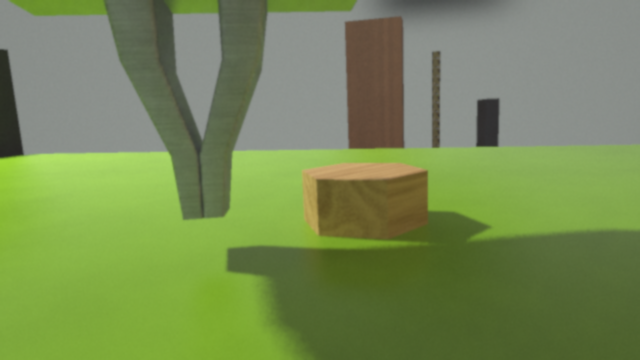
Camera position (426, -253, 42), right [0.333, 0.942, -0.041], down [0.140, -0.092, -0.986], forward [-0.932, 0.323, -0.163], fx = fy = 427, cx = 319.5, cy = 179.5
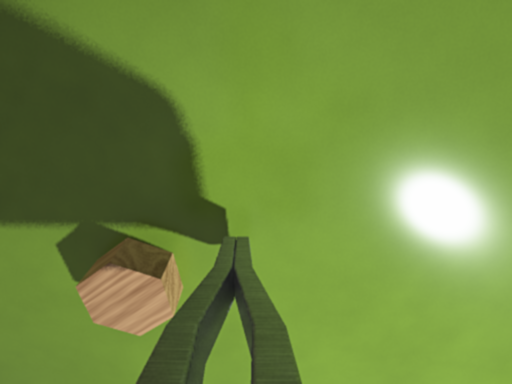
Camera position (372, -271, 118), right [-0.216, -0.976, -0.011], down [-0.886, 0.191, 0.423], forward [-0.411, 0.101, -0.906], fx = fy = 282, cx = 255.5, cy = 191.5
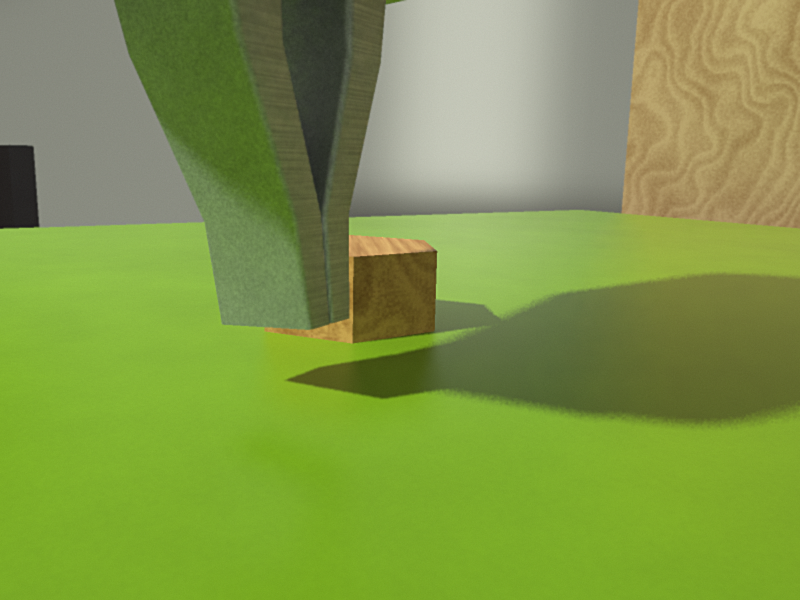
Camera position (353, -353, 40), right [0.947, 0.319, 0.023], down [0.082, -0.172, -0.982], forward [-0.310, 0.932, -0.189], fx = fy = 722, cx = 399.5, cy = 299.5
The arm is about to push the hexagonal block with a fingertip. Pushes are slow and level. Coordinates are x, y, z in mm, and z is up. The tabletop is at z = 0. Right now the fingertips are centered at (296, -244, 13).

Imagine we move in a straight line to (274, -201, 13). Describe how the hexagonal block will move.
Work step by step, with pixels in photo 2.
The push goes from (237, 253) to (164, 302).
In photo 2, it goes mostly left.
The center of mass is at (134, 287). Projected to the push's height, it's at (131, 291).
The push's line passes below the center of mass.
Pushing left, below the center of mass, turns it clockwise.
Answer: It slides, and turns clockwise by about 15° (seen from above).
